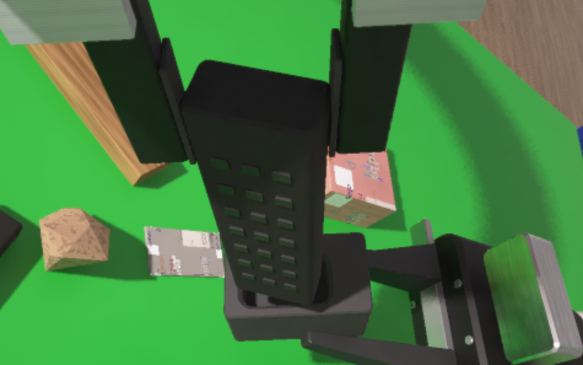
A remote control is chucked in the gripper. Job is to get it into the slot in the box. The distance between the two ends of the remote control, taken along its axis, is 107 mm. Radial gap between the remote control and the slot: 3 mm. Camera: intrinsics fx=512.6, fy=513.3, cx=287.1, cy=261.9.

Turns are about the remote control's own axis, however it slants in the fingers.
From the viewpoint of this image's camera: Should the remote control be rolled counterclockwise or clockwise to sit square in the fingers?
counterclockwise
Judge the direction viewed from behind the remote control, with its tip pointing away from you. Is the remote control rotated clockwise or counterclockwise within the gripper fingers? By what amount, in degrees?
clockwise, 18°
